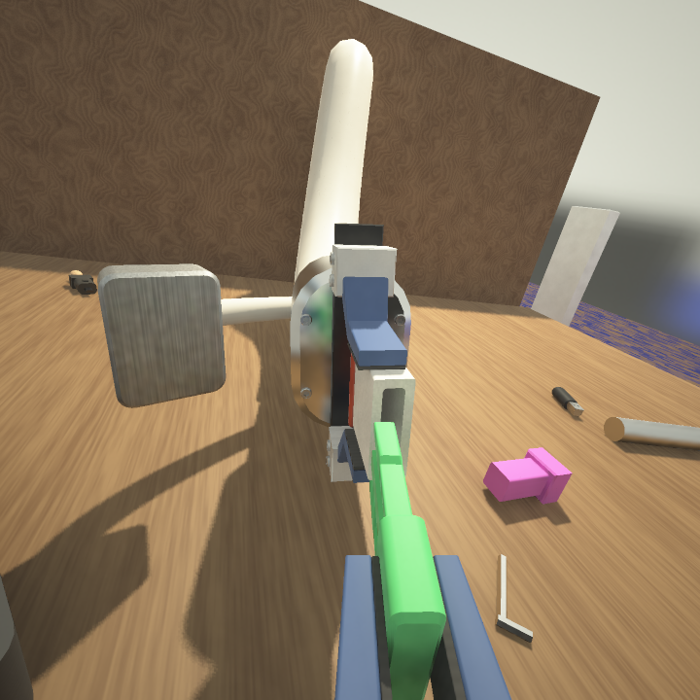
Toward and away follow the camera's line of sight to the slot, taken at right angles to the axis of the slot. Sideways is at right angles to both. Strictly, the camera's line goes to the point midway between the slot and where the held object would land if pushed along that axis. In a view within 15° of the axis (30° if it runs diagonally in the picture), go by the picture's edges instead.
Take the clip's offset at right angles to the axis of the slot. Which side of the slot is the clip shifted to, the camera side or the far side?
The far side, 3 mm.
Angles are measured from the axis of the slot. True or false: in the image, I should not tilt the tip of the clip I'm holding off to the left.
False
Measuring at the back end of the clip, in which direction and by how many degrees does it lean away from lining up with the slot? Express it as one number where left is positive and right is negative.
+9°
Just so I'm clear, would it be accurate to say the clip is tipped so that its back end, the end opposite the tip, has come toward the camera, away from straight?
No
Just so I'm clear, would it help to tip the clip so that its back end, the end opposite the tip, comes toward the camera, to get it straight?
Yes
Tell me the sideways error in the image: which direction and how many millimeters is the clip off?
Left, 5 mm
